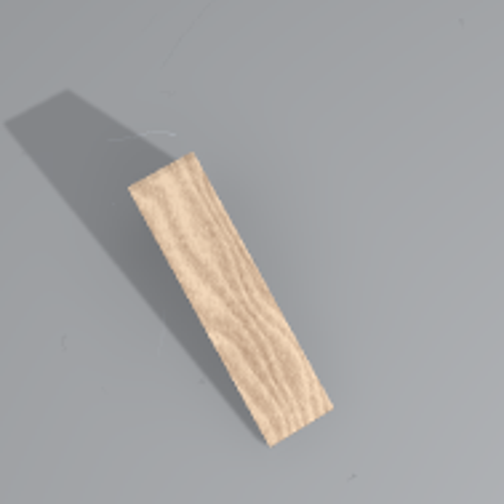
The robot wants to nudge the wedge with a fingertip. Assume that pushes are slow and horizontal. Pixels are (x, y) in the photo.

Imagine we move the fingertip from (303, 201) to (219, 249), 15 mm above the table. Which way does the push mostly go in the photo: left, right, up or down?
left

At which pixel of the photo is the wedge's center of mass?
(214, 268)

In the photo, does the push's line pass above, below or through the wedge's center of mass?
Above it

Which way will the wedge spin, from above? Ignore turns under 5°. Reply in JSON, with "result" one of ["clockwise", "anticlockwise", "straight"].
{"result": "anticlockwise"}
